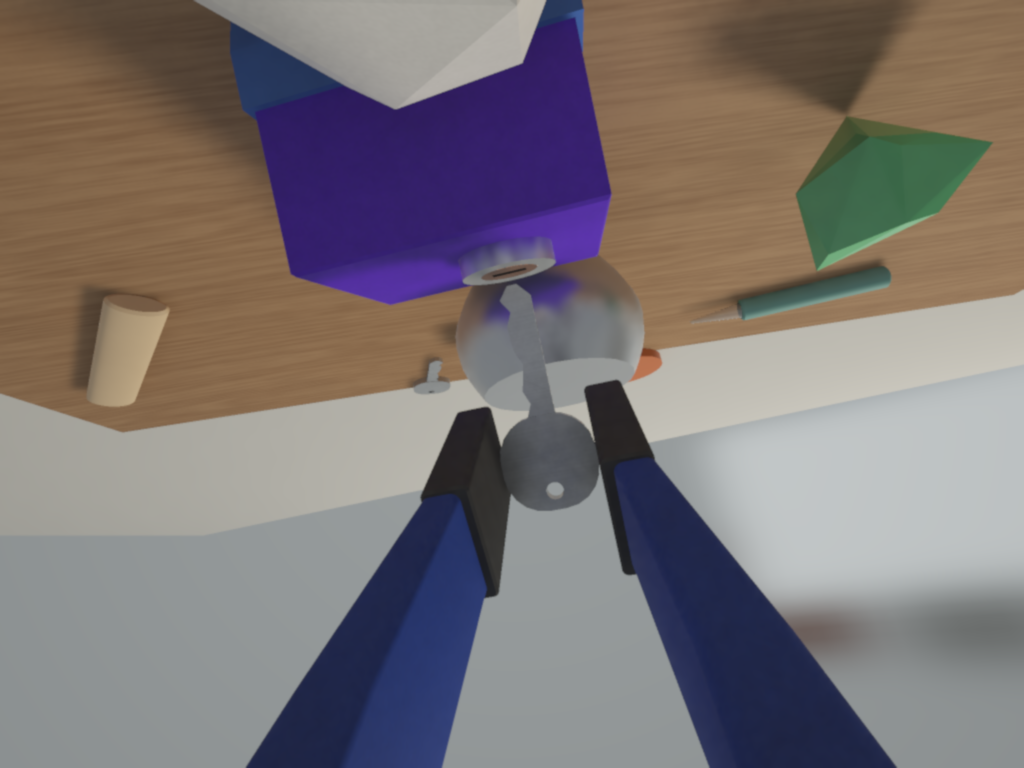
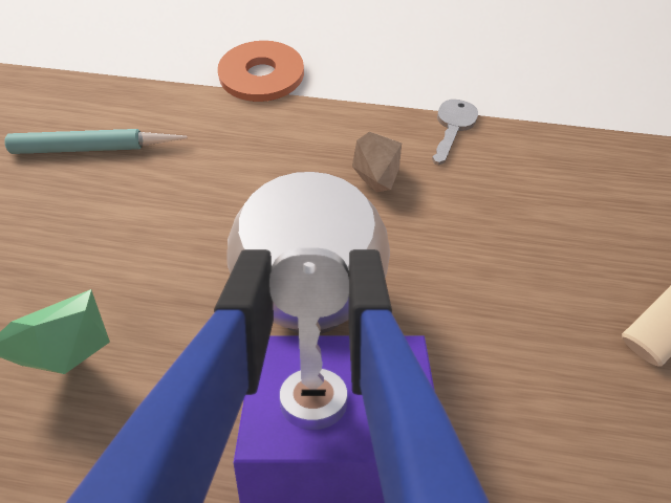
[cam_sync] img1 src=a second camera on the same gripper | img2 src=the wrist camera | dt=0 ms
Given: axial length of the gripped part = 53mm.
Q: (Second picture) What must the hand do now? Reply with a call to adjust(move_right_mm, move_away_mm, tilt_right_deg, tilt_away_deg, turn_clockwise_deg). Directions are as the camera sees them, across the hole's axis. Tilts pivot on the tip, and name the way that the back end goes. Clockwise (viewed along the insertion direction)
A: adjust(0.0, 0.1, 0, 0, 0)
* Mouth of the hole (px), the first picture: [509, 272]
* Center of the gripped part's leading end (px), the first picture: [512, 285]
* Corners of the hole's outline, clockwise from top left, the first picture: [491, 275], [525, 267], [526, 269], [493, 277]
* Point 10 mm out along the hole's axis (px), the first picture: [518, 314]
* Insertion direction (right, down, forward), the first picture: [-0.21, -0.98, -0.02]
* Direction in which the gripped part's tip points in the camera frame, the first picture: [-0.21, -0.98, -0.02]
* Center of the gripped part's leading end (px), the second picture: [313, 386]
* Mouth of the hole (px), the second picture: [313, 392]
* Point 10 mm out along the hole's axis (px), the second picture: [312, 371]
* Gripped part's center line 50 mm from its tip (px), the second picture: [308, 260]
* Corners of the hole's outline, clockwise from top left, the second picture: [301, 389], [325, 389], [325, 396], [300, 396]
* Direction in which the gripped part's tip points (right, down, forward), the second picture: [0.00, 0.82, 0.57]
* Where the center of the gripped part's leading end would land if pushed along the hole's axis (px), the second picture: [313, 393]
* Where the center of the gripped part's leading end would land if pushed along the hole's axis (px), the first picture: [509, 272]
